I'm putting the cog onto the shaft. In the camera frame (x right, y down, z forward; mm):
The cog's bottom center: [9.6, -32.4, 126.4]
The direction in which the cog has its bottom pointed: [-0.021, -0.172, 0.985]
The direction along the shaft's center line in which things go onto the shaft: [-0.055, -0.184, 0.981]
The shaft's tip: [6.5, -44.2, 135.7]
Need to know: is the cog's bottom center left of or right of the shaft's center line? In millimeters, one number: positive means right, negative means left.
+2
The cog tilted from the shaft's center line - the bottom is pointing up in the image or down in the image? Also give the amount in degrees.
Down, 1°
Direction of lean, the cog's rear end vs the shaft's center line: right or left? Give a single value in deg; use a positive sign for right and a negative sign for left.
-2
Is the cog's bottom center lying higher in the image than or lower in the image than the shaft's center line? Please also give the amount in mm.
Lower, 10 mm
